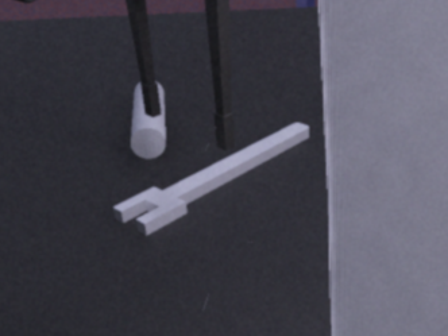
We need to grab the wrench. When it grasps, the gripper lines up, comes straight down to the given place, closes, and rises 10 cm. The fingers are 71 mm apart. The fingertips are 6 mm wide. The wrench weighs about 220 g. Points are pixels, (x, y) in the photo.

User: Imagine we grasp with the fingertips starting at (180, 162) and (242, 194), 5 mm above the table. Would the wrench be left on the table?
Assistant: No.
